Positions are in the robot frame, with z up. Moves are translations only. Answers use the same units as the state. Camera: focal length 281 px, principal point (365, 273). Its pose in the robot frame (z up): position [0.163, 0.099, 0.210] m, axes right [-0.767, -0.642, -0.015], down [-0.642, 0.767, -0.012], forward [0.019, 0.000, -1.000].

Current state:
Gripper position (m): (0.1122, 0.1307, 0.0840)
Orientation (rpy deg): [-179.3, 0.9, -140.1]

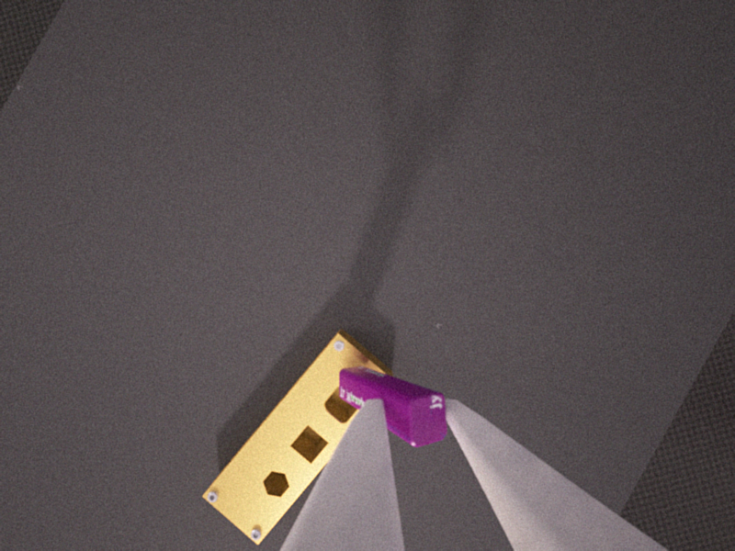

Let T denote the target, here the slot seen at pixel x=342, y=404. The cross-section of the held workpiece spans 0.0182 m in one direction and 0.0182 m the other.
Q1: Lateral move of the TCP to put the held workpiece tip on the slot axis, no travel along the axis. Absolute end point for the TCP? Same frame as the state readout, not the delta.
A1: (0.1050, 0.1505, 0.0840)
